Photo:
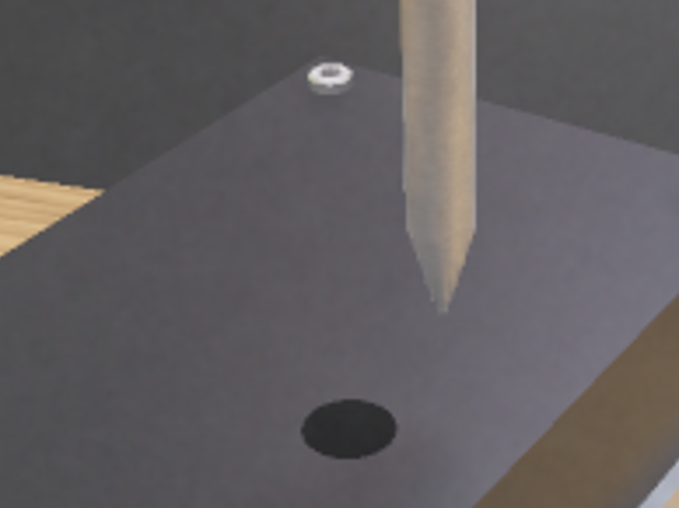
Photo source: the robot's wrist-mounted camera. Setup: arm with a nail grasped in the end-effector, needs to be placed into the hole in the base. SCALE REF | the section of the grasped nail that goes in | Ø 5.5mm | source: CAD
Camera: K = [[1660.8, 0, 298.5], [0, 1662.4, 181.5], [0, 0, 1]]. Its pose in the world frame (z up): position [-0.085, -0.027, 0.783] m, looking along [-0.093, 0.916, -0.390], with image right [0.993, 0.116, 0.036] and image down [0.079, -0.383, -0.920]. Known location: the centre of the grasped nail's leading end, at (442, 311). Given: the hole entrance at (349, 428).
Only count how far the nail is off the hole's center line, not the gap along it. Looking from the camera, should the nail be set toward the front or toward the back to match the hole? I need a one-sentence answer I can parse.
It should be set toward the front.

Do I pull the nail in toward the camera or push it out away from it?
Pull it in toward the camera, 4.1 mm.

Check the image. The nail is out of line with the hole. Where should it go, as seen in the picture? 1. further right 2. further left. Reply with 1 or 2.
2

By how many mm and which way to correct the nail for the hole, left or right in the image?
7.8 mm left

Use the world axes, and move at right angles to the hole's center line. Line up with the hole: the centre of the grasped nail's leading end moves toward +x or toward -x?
-x

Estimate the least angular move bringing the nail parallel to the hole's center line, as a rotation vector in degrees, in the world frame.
[0, 0, 0]

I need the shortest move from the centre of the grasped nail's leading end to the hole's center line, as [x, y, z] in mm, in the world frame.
[-7.3, -4.7, -1.2]

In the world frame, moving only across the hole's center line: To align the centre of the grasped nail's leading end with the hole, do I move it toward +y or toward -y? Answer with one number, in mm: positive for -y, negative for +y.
+4.7

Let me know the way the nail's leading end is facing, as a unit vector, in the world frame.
[0.08, 0.13, -0.99]

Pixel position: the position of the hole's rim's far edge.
(349, 399)

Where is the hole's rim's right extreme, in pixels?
(396, 427)

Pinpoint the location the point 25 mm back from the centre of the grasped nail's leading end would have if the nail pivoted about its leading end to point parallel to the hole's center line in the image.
(438, 25)

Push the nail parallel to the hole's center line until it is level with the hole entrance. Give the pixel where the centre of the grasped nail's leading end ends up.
(443, 395)
